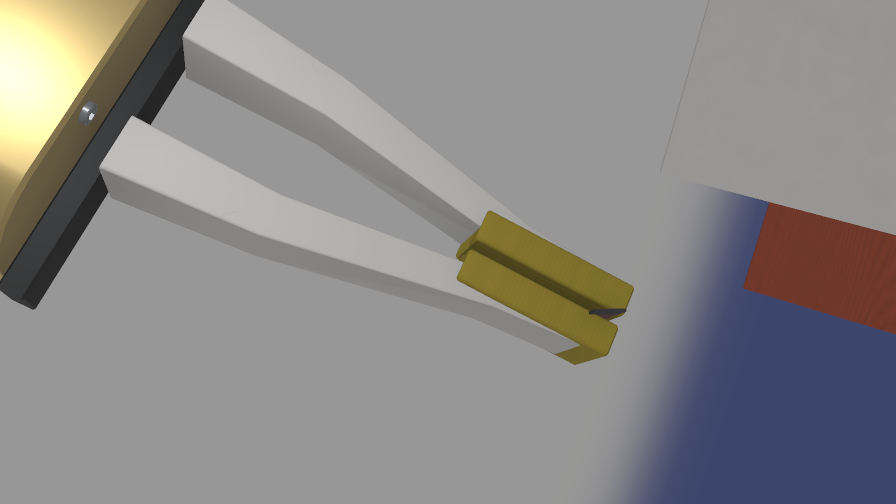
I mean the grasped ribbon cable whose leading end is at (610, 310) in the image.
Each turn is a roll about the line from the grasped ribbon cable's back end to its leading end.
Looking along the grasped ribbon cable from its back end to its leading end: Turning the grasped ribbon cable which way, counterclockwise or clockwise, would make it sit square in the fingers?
Counterclockwise

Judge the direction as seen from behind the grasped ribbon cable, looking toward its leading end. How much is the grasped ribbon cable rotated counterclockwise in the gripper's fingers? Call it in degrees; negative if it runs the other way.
-28

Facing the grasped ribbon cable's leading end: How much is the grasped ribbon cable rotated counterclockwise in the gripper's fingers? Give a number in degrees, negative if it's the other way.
28

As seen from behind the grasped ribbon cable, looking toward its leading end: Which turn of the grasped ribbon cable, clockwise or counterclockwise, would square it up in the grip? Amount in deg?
28 deg counterclockwise
